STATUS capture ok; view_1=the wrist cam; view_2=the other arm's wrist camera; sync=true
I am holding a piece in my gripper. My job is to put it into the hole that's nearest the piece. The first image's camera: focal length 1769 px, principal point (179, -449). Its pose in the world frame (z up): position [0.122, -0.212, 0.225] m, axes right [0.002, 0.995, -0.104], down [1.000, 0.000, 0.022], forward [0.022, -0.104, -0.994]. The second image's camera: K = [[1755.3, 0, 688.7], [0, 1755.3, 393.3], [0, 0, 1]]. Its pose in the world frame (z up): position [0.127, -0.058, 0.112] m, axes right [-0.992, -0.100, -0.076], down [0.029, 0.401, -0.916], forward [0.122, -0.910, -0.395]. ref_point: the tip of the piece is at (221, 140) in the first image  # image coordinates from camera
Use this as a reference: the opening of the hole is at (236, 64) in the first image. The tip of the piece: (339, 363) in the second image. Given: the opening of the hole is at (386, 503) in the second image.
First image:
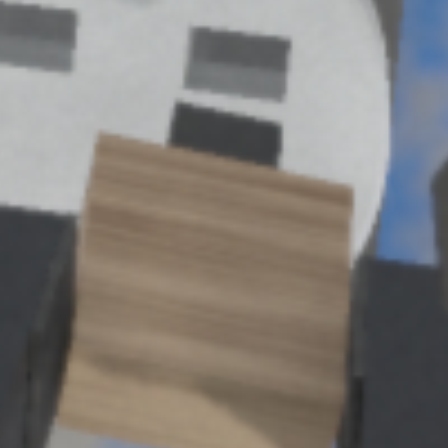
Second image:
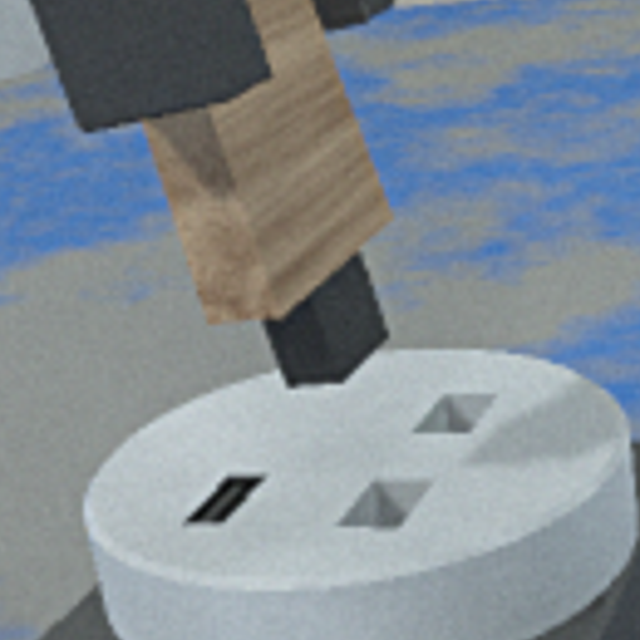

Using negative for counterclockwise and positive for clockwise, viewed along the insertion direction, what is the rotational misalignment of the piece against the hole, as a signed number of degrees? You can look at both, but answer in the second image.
+6°
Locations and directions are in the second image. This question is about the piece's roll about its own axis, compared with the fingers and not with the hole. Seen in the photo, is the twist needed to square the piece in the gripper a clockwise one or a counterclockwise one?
It's a counterclockwise twist.
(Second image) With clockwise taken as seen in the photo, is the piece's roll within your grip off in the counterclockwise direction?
No
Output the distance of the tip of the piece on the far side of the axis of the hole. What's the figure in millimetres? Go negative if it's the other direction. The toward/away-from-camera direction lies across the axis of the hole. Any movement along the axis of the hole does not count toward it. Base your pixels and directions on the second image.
+1.2
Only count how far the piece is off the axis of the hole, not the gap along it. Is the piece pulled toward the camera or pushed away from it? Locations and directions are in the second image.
pushed
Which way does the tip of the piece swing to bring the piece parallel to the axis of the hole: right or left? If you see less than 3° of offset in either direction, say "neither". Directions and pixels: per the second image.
left
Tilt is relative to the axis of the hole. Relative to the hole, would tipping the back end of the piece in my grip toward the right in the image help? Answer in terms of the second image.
Yes
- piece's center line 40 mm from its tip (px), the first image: (200, 389)
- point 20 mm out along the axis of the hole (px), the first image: (222, 124)
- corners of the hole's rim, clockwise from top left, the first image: (188, 25), (291, 38), (284, 103), (182, 89)
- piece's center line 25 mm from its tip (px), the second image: (261, 144)
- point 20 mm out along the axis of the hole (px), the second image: (359, 335)
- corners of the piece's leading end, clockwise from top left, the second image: (289, 388), (336, 344), (388, 338), (343, 383)
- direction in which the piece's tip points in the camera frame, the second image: [0.24, 0.88, 0.40]
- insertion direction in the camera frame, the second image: [0.08, 0.92, 0.40]
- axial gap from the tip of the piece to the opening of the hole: 16.8 mm
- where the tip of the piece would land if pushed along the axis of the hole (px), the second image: (362, 502)
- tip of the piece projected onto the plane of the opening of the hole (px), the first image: (233, 88)
